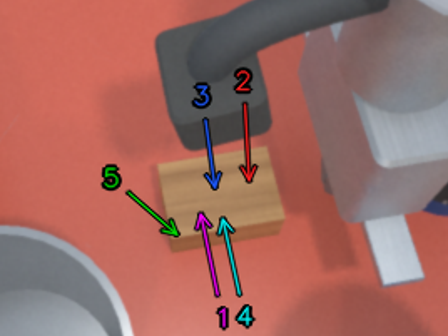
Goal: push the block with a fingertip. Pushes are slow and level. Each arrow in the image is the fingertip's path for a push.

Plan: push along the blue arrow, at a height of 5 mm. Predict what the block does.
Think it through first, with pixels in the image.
The push goes from (205, 119) to (214, 187).
In the image, it goes mostly down.
The center of mass is at (218, 199). Projected to the push's height, it's at (218, 204).
The push's line passes through the center of mass.
Pushing down, through the center of mass, slides it with almost no turn.
Answer: It slides along with almost no turn.
